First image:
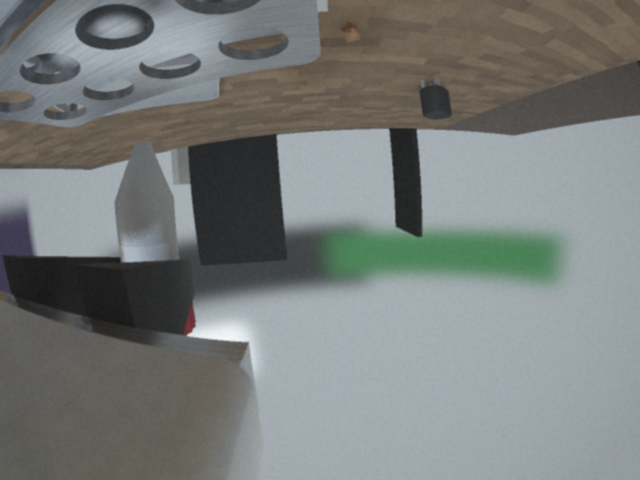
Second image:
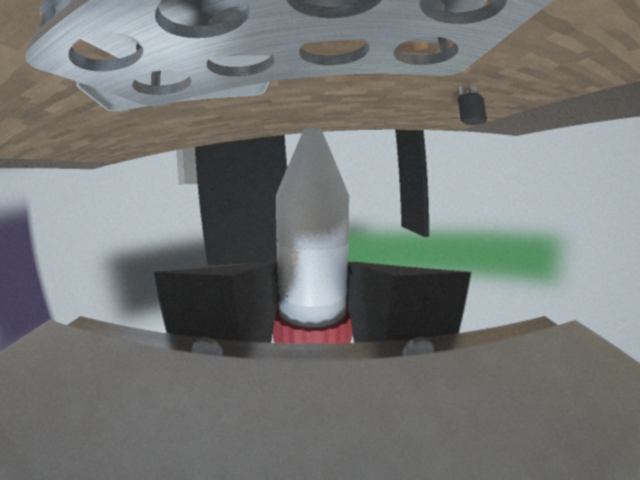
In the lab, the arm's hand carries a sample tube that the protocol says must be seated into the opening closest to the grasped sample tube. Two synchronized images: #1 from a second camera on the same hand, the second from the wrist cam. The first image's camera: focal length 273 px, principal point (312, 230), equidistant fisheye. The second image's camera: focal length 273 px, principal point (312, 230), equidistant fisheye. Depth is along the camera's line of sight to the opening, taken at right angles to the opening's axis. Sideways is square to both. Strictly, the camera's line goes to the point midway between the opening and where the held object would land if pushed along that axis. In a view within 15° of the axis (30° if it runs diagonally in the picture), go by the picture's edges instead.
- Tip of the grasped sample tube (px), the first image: (143, 142)
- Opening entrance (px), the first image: (170, 66)
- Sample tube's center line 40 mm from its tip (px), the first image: (148, 247)
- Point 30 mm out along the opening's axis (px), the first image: (169, 137)
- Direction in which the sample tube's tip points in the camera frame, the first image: [0.00, -0.98, -0.19]
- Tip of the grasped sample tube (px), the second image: (312, 129)
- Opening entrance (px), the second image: (334, 51)
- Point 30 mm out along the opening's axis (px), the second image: (342, 128)
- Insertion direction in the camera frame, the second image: [-0.08, -0.98, -0.16]
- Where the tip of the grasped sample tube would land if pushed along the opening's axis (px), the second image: (305, 48)
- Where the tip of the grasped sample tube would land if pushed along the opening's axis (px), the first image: (145, 70)
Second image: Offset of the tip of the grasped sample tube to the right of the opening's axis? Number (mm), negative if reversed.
-9.9
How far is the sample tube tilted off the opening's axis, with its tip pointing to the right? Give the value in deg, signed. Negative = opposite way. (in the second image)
5
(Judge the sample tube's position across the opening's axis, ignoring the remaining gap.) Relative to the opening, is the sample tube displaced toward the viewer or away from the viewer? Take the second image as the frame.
Toward the viewer
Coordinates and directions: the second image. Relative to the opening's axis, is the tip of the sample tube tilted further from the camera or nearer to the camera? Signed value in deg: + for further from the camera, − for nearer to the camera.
-1
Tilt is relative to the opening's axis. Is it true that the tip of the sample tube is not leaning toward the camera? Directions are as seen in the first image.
No
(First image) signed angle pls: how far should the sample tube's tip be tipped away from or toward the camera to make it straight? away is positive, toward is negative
+4°
